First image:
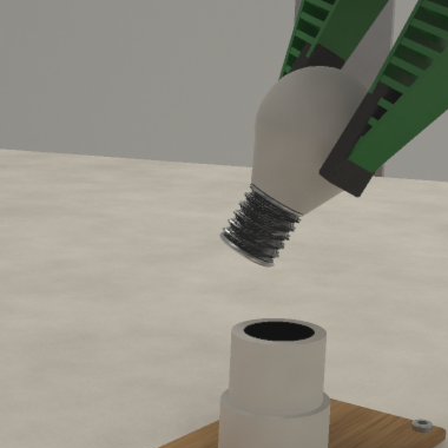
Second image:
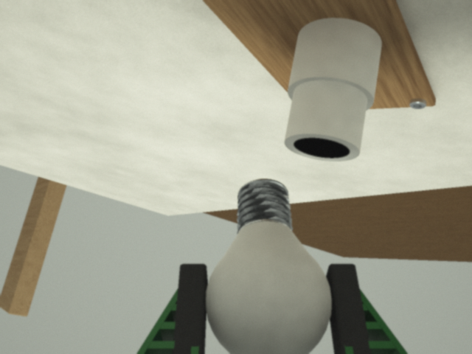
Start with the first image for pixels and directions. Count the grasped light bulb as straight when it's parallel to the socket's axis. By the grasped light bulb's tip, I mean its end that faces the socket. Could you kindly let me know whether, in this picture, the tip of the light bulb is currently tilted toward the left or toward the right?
The tip is tilted toward the left.

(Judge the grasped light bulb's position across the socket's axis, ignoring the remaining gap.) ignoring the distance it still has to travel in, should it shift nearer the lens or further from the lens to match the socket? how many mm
nearer the lens, 12.7 mm

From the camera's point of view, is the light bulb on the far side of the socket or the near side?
The far side

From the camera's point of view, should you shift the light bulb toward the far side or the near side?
The near side

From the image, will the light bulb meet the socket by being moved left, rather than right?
No
